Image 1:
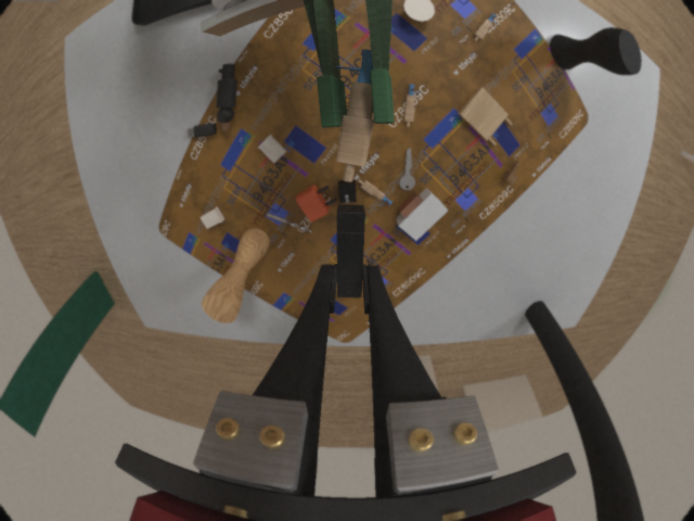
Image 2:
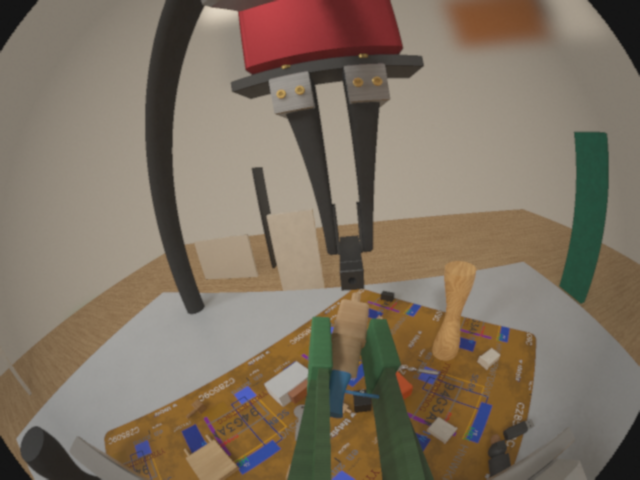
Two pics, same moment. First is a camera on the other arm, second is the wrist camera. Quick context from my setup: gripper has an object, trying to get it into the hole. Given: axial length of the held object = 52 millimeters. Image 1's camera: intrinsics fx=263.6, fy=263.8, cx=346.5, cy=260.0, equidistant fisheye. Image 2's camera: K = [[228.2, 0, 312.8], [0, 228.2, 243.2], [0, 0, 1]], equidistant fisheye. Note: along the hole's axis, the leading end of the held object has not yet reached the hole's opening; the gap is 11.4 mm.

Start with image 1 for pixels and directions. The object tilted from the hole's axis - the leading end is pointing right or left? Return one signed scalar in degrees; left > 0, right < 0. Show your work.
Leading end at [347, 180]
50 mm back along its center line: [369, 55]
If it were straight, that would be at [349, 53]
The difference has a component of 20.6 px right
At about 2.77 px/mm, that's 20.6 / 2.77 = 7.4 mm
Its tail end leans asin(7.4 / 50) = 9° that way, so its leading end points left
So: 9
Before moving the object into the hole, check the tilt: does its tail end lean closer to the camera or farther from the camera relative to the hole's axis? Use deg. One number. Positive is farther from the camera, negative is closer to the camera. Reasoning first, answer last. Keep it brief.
Leading end at [347, 180]
50 mm back along its center line: [369, 55]
If it were straight, that would be at [349, 53]
The difference has a component of 0.0 px closer to the camera
At about 0.69 px/mm, that's 0.0 / 0.69 = 0.0 mm
Its tail end leans asin(0.0 / 50) = 0° that way
So: 0
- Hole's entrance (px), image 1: [351, 208]
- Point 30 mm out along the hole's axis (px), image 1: [352, 133]
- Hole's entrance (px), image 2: [352, 280]
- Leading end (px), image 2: [356, 295]
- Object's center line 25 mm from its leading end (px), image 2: [347, 341]
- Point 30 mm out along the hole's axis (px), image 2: [354, 328]
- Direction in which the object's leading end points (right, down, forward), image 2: [0.26, -0.43, 0.87]
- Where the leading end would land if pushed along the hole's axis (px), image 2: [355, 280]
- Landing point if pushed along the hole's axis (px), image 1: [347, 208]
